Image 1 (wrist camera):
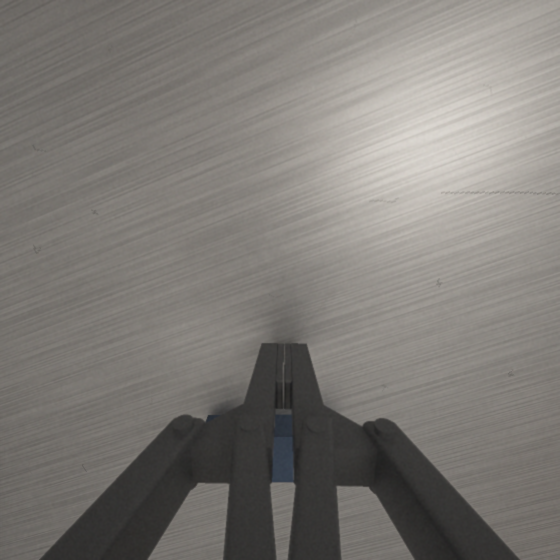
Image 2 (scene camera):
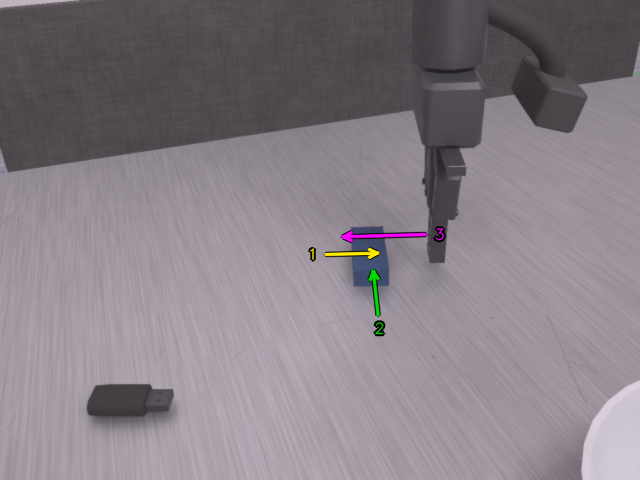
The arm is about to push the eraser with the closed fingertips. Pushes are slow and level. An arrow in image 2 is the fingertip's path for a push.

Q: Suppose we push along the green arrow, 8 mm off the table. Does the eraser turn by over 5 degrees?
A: No
